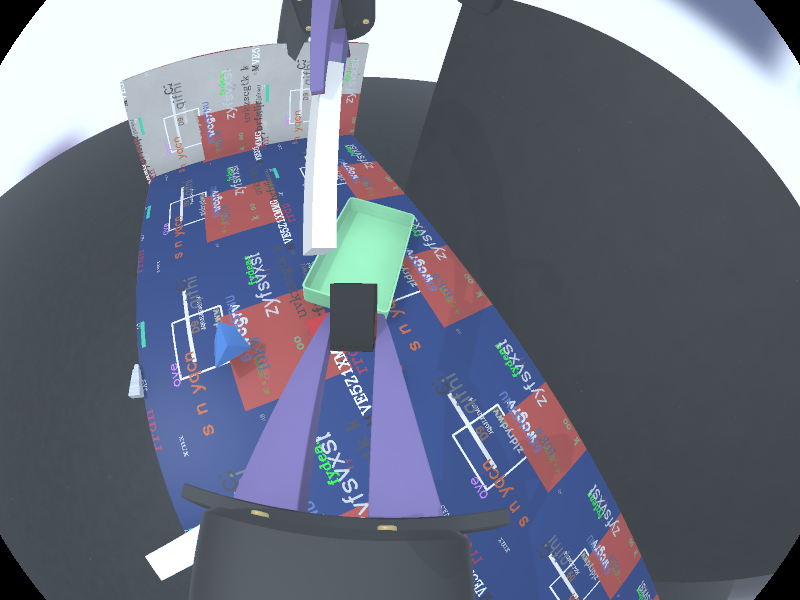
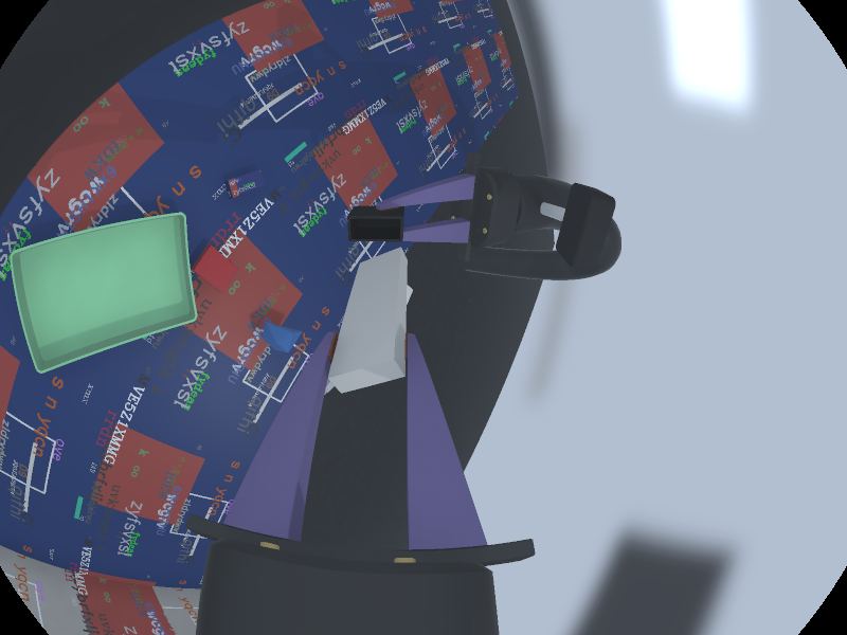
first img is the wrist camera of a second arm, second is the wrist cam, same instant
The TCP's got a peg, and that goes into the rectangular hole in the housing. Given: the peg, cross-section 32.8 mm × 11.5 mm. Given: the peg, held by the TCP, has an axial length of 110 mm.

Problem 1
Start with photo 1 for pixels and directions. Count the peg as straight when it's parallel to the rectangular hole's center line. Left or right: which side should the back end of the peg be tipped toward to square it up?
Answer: Right
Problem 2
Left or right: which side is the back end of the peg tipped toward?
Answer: Left
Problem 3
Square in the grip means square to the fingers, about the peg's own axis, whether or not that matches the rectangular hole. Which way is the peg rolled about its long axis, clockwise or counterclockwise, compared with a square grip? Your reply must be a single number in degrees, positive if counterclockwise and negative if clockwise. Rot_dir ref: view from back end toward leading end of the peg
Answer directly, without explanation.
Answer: 24
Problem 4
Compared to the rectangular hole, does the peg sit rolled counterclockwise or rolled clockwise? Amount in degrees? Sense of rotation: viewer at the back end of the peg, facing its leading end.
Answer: Counterclockwise, 24°
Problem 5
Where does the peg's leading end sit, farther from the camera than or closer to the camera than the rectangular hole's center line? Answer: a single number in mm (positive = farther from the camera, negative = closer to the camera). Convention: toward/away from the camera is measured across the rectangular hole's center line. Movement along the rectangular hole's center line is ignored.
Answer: -3.7
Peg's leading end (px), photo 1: (318, 251)
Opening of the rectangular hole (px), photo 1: (356, 283)
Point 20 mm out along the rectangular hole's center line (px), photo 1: (357, 245)
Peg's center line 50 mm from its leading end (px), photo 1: (320, 161)
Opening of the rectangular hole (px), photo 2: (375, 229)
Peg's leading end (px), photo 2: (383, 261)
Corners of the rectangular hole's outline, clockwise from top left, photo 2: (350, 218), (400, 219), (400, 239), (351, 239)
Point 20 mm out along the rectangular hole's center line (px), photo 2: (372, 238)
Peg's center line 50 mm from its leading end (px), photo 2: (376, 300)
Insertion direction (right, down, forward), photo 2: [-0.04, -0.57, 0.82]
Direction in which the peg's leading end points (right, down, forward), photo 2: [-0.03, -0.61, 0.79]
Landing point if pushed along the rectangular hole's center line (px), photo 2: (385, 253)
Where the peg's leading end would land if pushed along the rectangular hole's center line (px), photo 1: (317, 282)
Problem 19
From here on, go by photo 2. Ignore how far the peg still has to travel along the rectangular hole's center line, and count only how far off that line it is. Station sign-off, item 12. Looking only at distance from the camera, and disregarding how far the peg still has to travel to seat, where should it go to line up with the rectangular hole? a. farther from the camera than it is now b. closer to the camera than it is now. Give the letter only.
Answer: b
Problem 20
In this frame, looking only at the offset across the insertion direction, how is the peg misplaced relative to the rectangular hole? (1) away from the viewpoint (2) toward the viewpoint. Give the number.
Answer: 1
